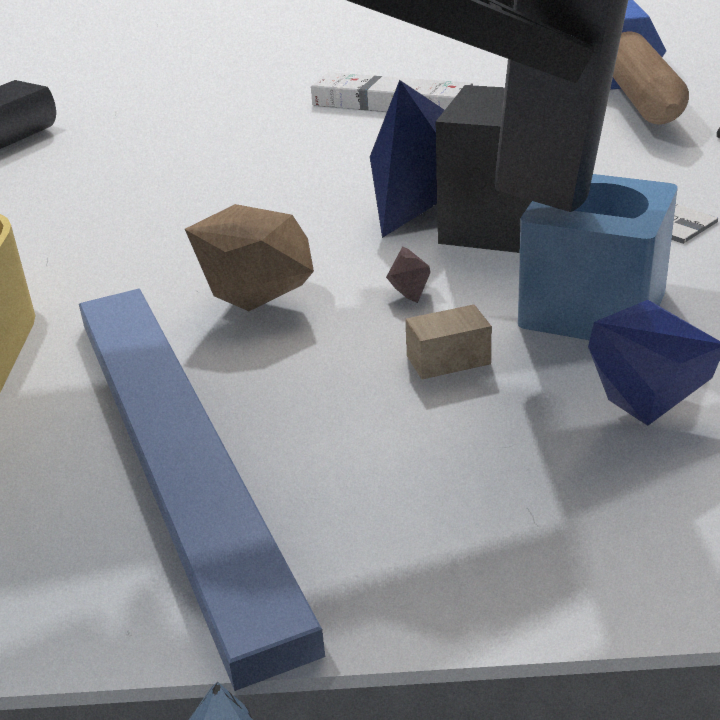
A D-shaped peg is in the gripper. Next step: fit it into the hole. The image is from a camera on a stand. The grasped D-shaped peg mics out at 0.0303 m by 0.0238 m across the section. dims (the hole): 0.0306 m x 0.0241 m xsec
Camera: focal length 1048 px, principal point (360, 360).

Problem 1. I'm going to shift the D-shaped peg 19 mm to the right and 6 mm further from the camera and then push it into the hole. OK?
Not yet. Swing the D-shaped peg's back end 5° to the left and 17° further from the camera, pivoting on its tip. Then make that move, and guide it straight in.
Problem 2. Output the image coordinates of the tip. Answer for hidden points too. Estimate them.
(541, 184)
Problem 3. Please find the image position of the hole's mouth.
(600, 202)
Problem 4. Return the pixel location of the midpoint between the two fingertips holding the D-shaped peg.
(573, 45)
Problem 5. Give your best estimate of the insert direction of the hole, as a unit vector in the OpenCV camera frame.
[0.06, 0.83, 0.55]
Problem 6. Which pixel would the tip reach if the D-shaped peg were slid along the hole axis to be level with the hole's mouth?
(540, 207)
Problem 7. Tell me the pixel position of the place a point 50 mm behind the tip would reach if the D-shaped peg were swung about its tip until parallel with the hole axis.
(548, 27)
